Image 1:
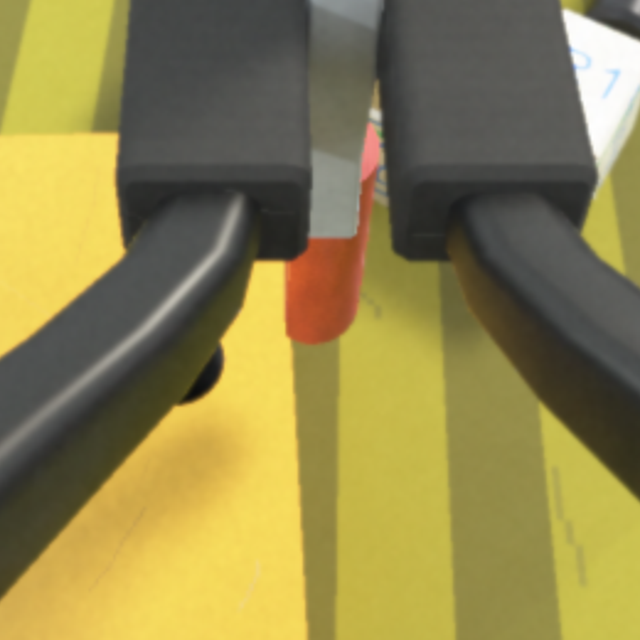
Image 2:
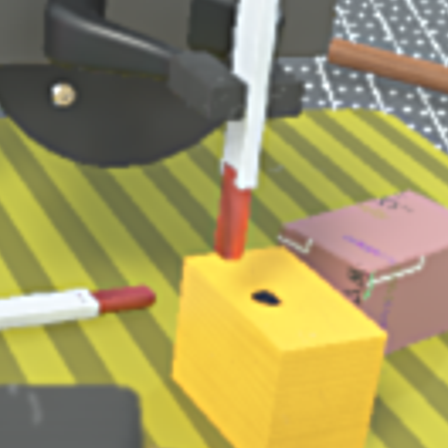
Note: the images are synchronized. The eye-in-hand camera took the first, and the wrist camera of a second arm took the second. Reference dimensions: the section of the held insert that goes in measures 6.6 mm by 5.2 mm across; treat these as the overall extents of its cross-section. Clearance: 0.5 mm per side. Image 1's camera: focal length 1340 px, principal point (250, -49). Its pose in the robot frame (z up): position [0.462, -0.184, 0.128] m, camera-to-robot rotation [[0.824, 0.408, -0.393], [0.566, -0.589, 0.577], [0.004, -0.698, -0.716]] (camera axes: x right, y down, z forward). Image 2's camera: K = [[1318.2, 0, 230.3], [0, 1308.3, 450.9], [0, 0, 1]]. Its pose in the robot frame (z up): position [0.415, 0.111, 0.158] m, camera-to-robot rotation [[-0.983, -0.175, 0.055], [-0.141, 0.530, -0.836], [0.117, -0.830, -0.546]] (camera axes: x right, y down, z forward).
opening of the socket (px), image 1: (176, 360)
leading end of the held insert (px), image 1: (310, 311)
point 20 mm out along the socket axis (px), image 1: (165, 216)
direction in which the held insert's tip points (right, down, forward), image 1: [-0.01, 0.69, 0.72]
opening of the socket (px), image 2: (268, 298)
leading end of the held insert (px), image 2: (229, 256)
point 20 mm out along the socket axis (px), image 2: (280, 212)
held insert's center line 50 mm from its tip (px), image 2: (257, 15)
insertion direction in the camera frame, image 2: [-0.12, 0.83, 0.55]
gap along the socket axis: 10.3 mm
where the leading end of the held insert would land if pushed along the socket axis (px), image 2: (223, 299)
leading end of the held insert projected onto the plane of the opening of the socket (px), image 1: (305, 379)

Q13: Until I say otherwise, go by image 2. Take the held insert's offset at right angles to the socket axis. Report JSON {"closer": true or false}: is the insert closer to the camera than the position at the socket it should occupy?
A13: {"closer": true}

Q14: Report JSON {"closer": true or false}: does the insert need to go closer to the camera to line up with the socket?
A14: {"closer": false}

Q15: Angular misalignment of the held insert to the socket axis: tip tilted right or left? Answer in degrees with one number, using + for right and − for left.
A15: 1

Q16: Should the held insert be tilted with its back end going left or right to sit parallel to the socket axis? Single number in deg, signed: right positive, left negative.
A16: 1

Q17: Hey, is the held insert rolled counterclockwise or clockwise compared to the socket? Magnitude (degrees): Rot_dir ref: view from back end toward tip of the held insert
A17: clockwise, 2°

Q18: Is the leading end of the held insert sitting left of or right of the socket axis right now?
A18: left

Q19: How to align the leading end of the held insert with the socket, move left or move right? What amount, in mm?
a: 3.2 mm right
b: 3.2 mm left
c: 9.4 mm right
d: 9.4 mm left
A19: c
